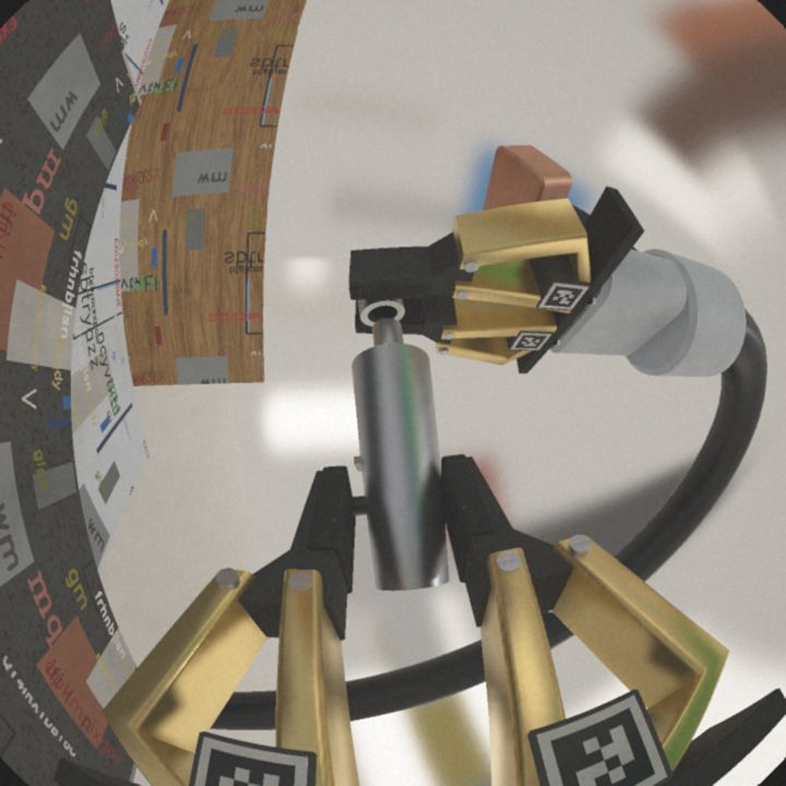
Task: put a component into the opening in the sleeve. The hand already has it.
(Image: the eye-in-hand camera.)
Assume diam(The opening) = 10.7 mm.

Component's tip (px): [386, 326]
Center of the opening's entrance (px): [382, 314]
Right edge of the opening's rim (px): [396, 311]
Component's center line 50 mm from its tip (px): [400, 465]
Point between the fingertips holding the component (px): [396, 487]
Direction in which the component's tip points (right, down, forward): [-0.09, -0.89, 0.44]
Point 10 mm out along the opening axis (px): [387, 336]
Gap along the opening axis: 8.5 mm
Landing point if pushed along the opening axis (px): [383, 307]
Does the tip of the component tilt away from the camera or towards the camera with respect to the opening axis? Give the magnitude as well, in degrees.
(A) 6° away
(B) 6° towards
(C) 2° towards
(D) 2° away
A
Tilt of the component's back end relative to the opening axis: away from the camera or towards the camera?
Towards
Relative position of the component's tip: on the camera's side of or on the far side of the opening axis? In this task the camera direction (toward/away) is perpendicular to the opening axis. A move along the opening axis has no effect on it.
Camera's side
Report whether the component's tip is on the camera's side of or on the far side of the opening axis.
Camera's side
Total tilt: 7°
